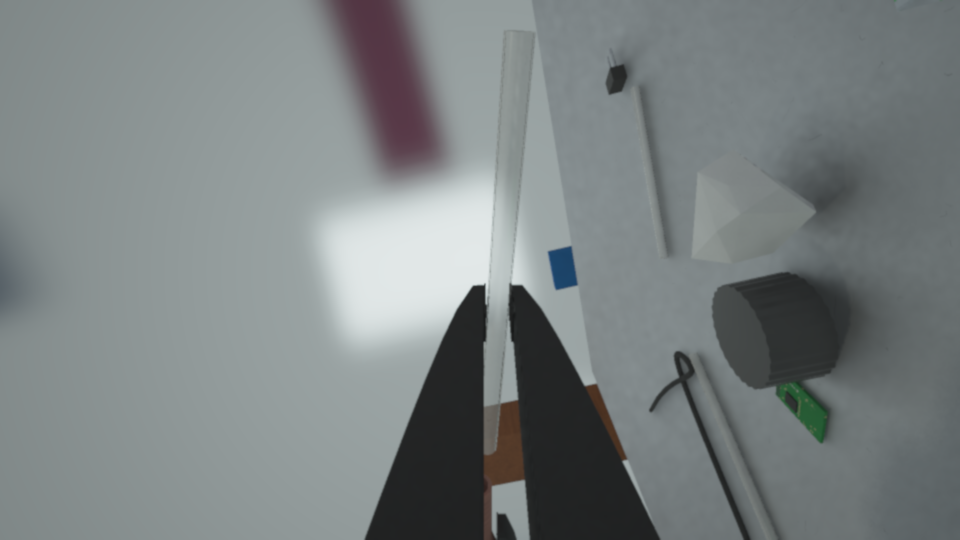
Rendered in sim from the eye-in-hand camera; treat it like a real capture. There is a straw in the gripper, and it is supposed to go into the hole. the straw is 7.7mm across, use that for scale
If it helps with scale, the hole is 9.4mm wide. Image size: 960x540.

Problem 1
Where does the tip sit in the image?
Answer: [487, 446]

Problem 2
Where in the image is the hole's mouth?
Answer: [477, 485]

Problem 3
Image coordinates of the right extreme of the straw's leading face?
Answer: [496, 447]

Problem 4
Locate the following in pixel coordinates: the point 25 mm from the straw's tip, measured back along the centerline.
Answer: [490, 405]

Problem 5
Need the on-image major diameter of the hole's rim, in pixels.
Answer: 21

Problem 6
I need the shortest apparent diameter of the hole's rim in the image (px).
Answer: 19

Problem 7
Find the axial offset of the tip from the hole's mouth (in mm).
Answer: 23.0

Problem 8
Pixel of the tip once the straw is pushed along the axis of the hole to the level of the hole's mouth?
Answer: [487, 483]

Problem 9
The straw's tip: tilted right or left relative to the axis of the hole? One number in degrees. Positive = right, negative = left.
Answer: -3

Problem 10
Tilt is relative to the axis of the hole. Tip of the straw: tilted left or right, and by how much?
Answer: Left by 3°

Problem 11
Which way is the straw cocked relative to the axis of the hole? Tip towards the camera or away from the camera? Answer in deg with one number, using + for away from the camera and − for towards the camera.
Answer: 3

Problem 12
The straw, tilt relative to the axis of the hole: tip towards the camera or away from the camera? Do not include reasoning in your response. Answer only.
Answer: away

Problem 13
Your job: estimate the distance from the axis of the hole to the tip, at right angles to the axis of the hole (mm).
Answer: 4.3
